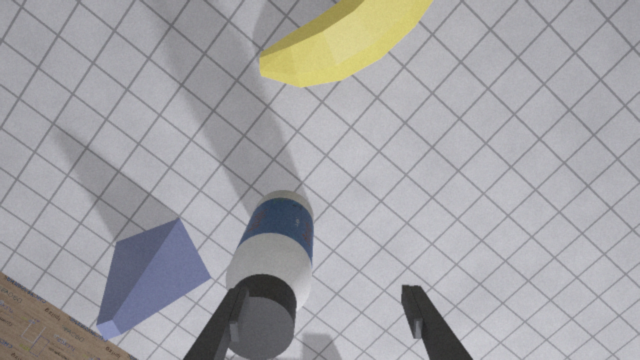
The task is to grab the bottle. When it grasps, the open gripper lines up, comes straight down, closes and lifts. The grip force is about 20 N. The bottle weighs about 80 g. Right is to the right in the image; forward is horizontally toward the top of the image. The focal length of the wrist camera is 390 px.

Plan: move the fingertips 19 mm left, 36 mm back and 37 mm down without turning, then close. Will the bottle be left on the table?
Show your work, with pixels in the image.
Open fingertips: (225, 320) and (336, 318)
Their height above the table: 88 mm
Way in: clear.
The fingers overlap it by 21 mm from their tips.
They meet a corner or a slope.
That's too steep for friction to hold.
Answer: Yes
